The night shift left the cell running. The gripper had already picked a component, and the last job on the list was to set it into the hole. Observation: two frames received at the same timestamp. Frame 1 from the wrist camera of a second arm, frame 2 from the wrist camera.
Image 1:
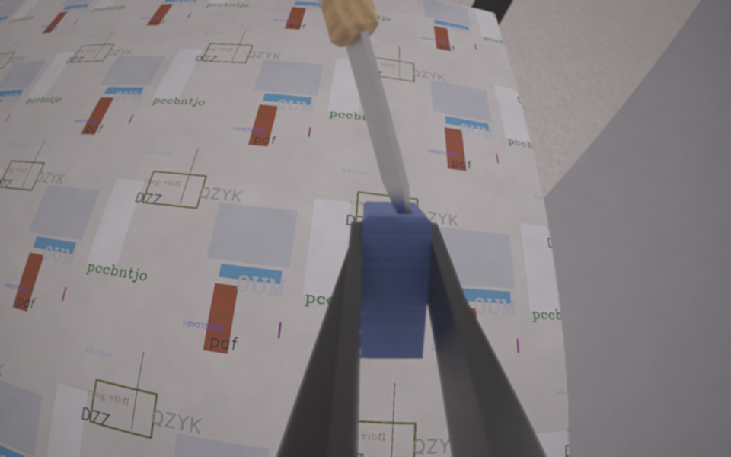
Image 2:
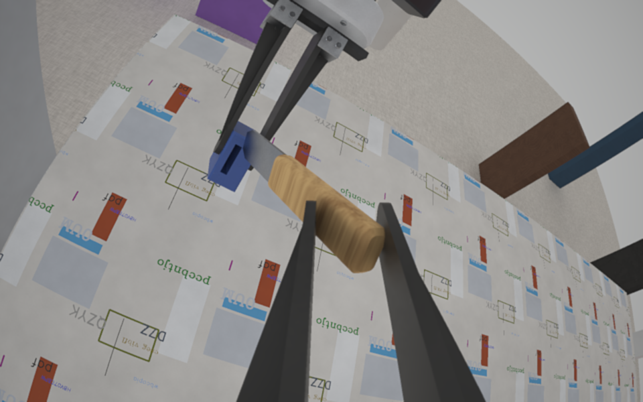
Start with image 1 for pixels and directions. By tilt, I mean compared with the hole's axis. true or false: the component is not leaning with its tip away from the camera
false
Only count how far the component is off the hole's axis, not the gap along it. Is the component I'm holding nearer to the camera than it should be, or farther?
It's nearer than it should be.
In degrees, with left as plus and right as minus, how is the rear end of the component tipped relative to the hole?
+16°
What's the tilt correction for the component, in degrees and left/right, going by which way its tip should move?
16° left
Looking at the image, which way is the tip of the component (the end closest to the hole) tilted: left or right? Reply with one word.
right
